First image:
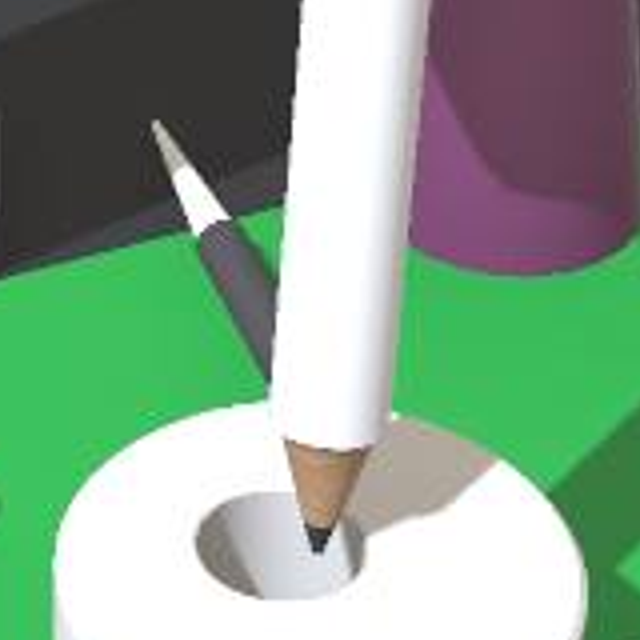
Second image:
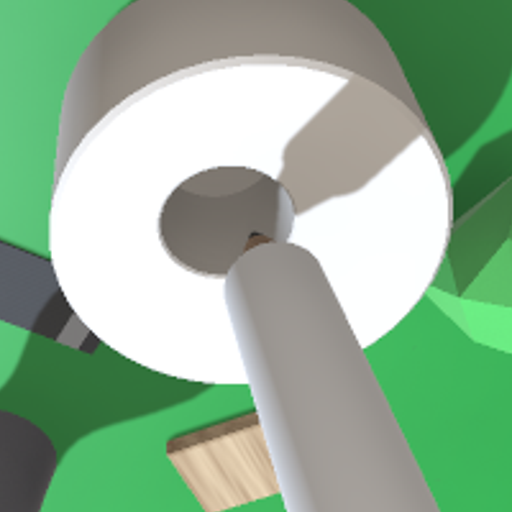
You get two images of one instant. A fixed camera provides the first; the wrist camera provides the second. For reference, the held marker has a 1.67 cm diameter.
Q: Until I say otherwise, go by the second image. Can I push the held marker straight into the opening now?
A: Not yet. Tilt the held marker's rear end 5 degrees to the left and 11 degrees away from the viewer, pivoting on its leading end. Shift the held marker 4.4 mm to the left and 3.1 mm toward the viewer. Then push it straight in.
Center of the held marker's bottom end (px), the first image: [317, 551]
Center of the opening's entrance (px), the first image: [281, 542]
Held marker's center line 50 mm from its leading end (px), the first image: [346, 227]
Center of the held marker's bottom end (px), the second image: [254, 235]
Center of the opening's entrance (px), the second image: [227, 224]
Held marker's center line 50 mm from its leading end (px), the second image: [312, 386]
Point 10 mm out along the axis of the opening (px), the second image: [232, 258]
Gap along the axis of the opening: 0.5 mm
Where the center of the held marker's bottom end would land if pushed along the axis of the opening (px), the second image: [254, 234]
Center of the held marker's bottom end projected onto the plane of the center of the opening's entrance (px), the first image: [317, 554]
